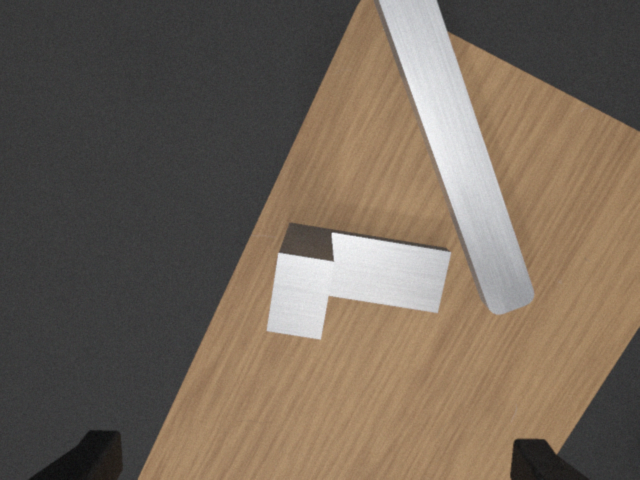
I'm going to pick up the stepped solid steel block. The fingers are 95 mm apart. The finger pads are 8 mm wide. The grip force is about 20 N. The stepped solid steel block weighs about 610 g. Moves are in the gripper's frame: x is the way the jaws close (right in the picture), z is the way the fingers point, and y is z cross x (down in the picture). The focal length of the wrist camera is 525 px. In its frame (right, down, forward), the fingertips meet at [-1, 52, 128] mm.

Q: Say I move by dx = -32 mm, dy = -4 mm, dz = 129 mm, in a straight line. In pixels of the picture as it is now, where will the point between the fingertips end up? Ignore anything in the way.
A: [253, 284]

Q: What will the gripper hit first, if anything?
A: Nothing
